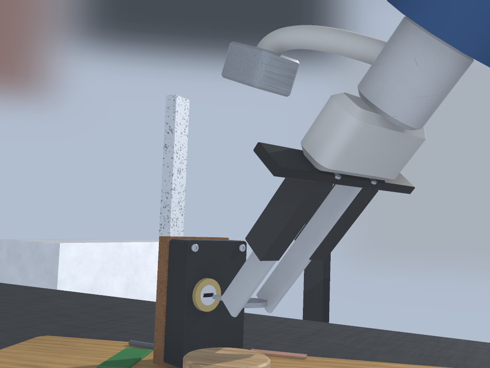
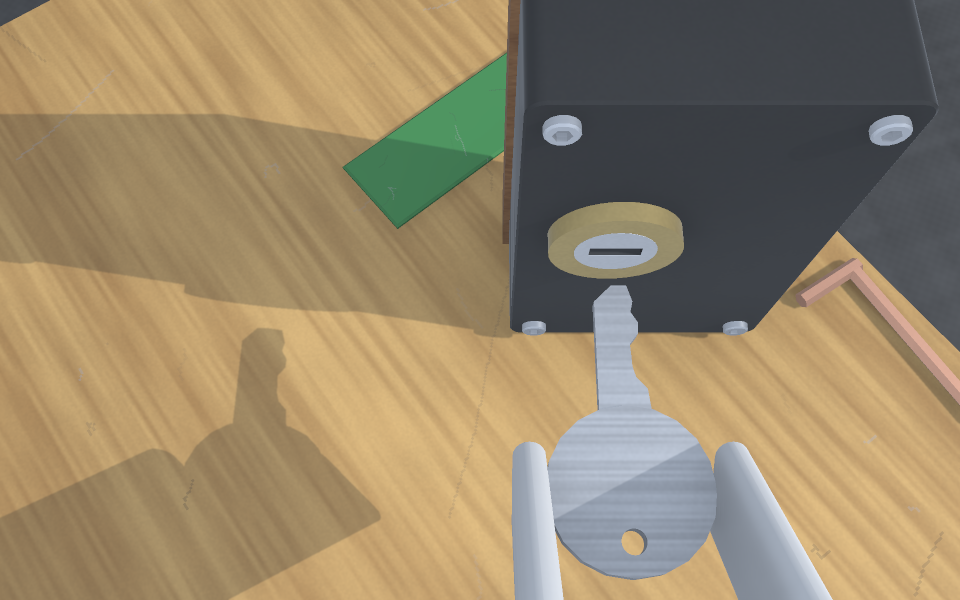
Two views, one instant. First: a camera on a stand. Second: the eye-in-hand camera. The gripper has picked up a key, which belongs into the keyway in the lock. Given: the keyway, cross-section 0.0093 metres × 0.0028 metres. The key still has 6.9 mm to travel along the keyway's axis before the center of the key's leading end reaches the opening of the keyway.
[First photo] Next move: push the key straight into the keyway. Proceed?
Yes. It's lined up and straight, so slide it straight in.
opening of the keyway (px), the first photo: [208, 295]
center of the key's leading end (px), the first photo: [214, 296]
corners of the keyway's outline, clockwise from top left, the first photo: [203, 293], [213, 292], [213, 296], [203, 297]
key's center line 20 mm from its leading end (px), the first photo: [232, 299]
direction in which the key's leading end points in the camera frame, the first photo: [-0.68, 0.03, 0.74]
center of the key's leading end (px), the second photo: [617, 287]
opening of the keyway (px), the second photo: [615, 251]
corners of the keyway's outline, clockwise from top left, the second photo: [589, 248], [643, 248], [640, 255], [588, 255]
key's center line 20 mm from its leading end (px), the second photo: [624, 399]
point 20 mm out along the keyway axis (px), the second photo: [621, 359]
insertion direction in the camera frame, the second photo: [0.00, -0.93, 0.37]
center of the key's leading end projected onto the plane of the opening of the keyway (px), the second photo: [615, 251]
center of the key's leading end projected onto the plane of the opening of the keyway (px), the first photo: [208, 295]
